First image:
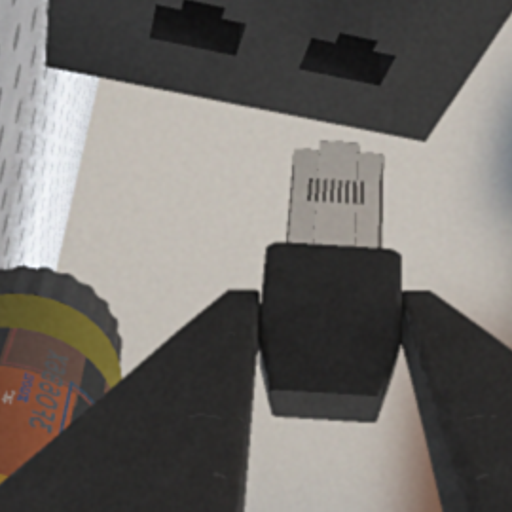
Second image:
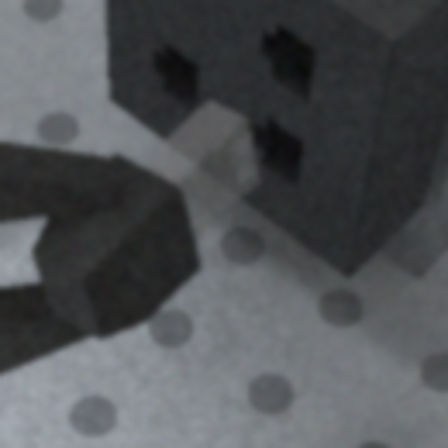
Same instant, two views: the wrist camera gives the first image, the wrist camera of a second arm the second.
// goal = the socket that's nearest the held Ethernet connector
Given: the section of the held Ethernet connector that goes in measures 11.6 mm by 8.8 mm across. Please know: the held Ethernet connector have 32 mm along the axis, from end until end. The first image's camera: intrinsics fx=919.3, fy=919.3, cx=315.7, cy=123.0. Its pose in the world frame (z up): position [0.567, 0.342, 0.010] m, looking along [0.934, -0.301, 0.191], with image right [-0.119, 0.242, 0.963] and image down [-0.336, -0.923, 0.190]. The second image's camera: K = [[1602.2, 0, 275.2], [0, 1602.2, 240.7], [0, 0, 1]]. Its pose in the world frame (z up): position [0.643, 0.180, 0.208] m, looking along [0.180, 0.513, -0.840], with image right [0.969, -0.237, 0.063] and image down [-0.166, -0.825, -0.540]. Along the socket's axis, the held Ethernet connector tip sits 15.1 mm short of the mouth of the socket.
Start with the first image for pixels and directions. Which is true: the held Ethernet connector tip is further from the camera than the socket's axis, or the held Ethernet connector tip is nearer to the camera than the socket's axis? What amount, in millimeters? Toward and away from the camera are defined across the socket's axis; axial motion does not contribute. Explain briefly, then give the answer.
The first image: tip at (337, 163), socket at (346, 62)
The second image: tip at (235, 139), socket at (292, 64)
Let g be the gap along the axis, d the offset away from the first image's camera, and s the offset to the right in the first image
s ≈ -0.7 mm
In the first image it looks 13.3 mm out along the axis: 0.77 g + 0.64 d = 13.3
In the second image it looks 12.3 mm out along the axis: 0.86 g - 0.34 d - 0.39 s = 12.3
Solving: g = 15.0 mm, d = 2.7 mm
=> Further, 2.7 mm
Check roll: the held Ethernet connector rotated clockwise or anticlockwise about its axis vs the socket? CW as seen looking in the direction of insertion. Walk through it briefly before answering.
Across its tip, its midline runs from (293, 161) to (381, 166)
Matched to the socket, that would run from (295, 155) to (379, 171)
So it's rolled about 14° anticlockwise
=> Anticlockwise
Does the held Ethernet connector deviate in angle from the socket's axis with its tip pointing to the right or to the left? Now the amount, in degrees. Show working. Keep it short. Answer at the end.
Tip at (337, 163)
30 mm back along its center line: (326, 386)
If it were straight, that would be at (329, 386)
The difference has a component of 3.3 px to the left
At about 8.85 px/mm, that's 3.3 / 8.85 = 0.4 mm
Its tail end leans asin(0.4 / 30) = 1° that way, so its tip points to the right
=> Right, 1°
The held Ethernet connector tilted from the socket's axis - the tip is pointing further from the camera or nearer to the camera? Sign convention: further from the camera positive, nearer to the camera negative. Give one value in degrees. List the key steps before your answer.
If it were straight, the held Ethernet connector would be seen about 57° from end-on
It's seen about 57° from end-on
Its tail end leans 57 - 57 = 0°
=> 0
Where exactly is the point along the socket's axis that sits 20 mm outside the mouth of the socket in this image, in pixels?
(342, 184)
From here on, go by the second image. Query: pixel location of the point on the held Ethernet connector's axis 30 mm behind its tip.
(79, 284)
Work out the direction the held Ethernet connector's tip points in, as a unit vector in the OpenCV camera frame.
[0.64, -0.63, 0.44]
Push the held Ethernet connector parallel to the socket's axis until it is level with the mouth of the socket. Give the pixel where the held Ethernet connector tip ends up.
(308, 74)
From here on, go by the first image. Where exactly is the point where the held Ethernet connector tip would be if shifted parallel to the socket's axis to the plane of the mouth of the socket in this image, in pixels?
(341, 74)
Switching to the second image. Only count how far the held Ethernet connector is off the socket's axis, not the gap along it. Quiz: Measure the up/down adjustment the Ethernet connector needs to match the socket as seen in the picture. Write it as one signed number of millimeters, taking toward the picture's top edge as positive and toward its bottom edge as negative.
+2.5 mm
